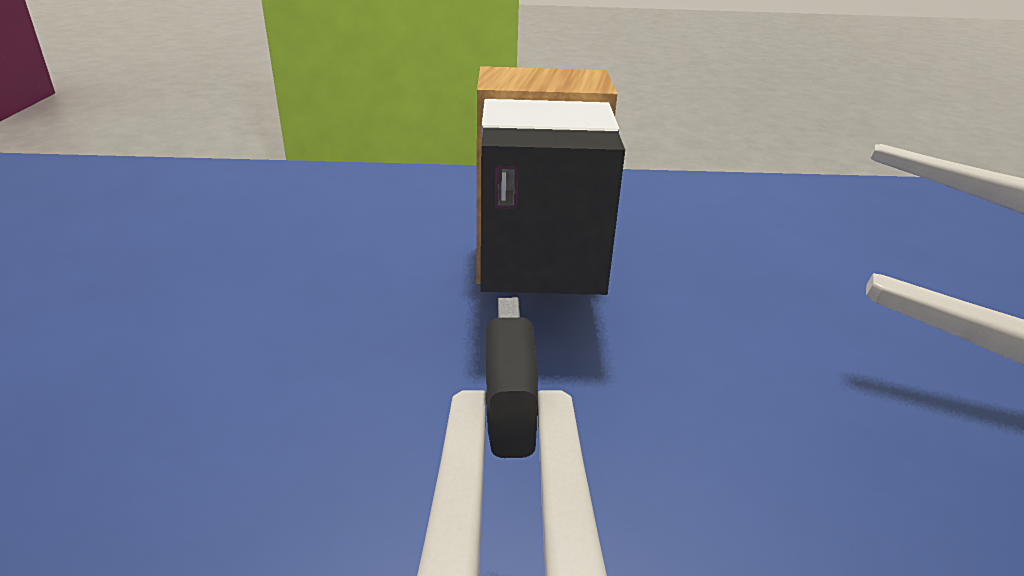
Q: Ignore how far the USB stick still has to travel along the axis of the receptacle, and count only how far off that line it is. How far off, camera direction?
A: 1.7 mm too close to the camera.
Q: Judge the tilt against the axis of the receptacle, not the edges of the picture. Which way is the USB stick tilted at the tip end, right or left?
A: Left
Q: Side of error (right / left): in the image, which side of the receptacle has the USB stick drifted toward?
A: Right
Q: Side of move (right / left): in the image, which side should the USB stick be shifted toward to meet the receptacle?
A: Left
